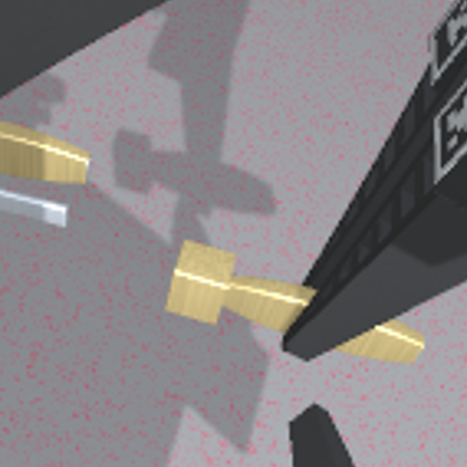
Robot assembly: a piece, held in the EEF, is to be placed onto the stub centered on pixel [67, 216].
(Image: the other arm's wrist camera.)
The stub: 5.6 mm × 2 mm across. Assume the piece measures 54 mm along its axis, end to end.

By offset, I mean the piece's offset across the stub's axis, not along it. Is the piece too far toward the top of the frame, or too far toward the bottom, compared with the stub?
Too far toward the bottom
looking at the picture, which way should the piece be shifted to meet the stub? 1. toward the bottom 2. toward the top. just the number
2
